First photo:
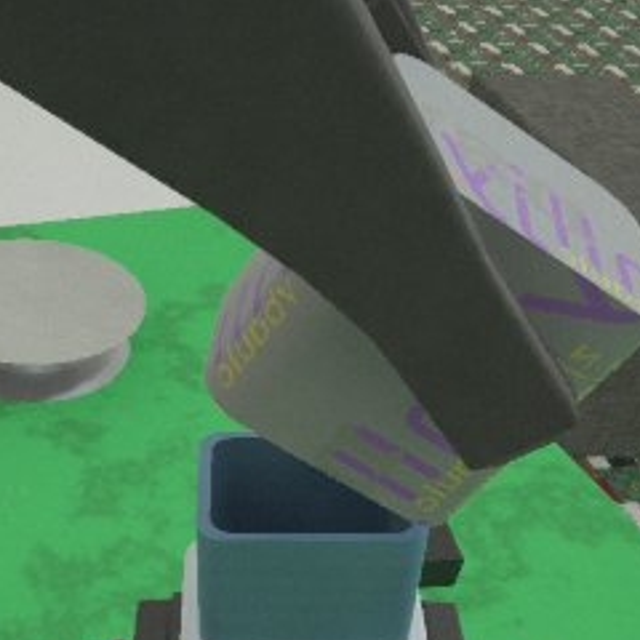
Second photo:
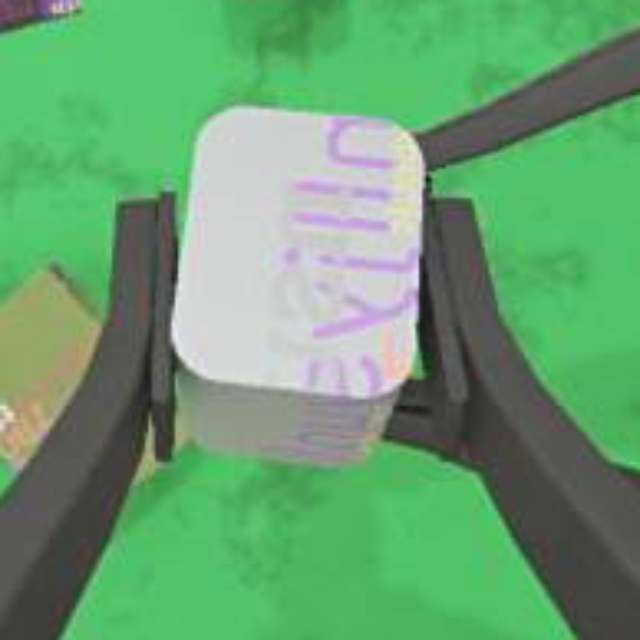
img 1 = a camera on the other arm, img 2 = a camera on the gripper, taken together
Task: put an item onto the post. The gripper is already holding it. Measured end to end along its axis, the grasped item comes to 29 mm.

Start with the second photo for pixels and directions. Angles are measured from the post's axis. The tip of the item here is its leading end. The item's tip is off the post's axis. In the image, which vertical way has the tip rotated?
Down
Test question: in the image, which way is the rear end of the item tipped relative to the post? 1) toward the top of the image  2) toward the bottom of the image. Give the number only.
1
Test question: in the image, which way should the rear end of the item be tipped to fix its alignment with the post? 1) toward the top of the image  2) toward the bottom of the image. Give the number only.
2
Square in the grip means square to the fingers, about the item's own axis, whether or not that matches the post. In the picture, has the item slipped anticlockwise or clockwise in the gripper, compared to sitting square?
clockwise
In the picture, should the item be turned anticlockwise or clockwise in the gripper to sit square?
anticlockwise
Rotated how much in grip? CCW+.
-7°
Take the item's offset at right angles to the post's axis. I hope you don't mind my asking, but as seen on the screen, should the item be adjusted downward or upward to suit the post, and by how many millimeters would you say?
Downward, 1.9 mm
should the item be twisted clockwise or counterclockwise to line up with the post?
counterclockwise
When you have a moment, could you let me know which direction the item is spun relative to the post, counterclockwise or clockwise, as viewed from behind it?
Clockwise
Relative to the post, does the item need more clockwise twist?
No.
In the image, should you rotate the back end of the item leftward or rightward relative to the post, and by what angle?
Leftward, 3°
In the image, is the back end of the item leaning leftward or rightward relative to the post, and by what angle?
Rightward, 3°
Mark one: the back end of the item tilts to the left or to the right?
right
